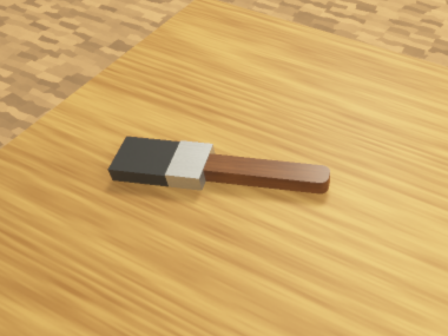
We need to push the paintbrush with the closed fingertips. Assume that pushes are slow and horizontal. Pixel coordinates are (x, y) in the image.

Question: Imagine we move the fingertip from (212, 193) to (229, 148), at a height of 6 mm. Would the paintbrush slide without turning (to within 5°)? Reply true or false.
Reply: false
